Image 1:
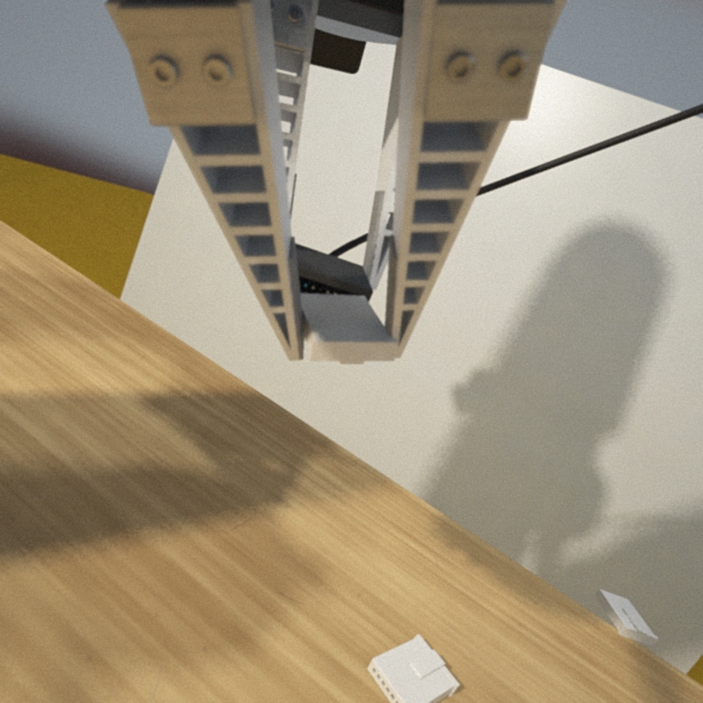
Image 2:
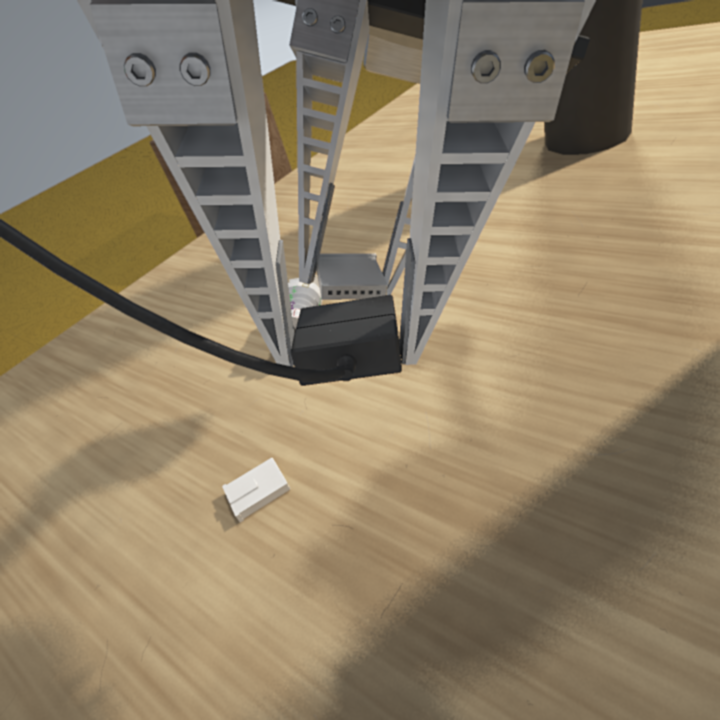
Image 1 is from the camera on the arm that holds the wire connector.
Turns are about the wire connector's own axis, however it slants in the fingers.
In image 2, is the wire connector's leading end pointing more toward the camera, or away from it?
Toward

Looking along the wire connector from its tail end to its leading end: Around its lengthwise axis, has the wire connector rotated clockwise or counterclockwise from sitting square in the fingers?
Clockwise

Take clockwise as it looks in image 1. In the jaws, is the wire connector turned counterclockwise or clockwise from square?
Clockwise
